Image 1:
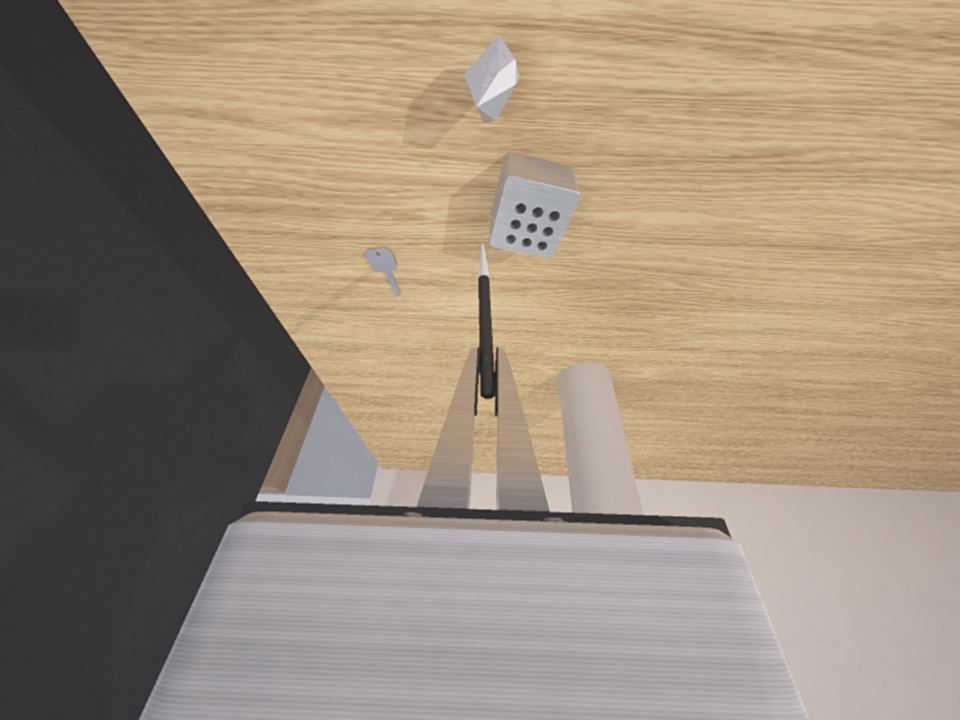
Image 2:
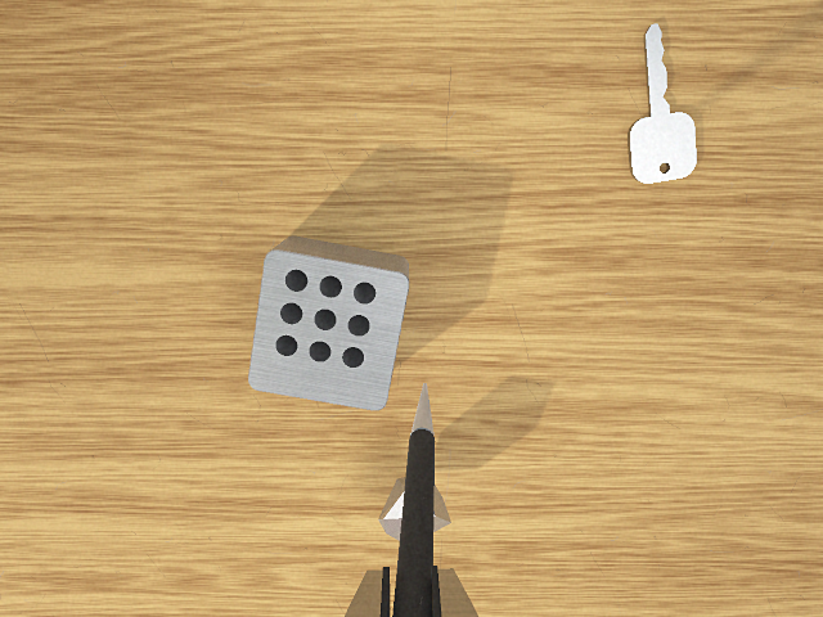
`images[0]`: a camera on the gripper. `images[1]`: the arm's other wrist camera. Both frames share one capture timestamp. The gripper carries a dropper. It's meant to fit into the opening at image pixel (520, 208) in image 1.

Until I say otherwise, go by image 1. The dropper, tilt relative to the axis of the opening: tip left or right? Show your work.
Tip at (482, 244)
50 mm back along its center line: (484, 301)
If it were straight, that would be at (479, 305)
The difference has a component of 5.8 px right
At about 2.04 px/mm, that's 5.8 / 2.04 = 2.8 mm
Its tail end leans asin(2.8 / 50) = 3° that way, so its tip points left
=> Left
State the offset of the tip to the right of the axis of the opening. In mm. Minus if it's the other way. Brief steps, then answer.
Tip at (482, 244), opening at (520, 208)
Gap along the axis ≈ 34.7 mm
Pushed straight in, it lands at (484, 212)
Its miss has a component of 36.5 px left
Scale that way ≈ 1.56 px/mm
Offset = 36.5 / 1.56 = 23.4 mm
=> -23.4
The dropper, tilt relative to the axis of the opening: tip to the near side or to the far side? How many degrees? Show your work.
If it were straight, the dropper would be seen about 35° from end-on
It's seen about 32° from end-on
Its tail end leans 35 - 32 = 3° to the near side, so its tip points to the far side
=> Far side, 3°
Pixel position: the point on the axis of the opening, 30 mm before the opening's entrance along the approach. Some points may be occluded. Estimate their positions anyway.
(522, 236)
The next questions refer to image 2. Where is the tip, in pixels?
(425, 384)
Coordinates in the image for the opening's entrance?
(353, 357)
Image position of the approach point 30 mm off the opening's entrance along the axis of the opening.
(345, 389)
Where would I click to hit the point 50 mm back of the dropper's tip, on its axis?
(419, 479)
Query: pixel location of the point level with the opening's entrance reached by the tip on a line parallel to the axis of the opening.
(421, 348)
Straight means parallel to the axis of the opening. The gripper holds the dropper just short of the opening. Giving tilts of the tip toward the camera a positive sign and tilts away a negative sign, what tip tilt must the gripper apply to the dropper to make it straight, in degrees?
-3°
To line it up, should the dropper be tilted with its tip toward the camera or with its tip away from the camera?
Tilt it 3° with its tip away from the camera.
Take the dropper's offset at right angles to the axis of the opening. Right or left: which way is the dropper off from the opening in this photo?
It's off to the right.
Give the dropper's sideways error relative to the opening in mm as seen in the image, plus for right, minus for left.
+22.8 mm
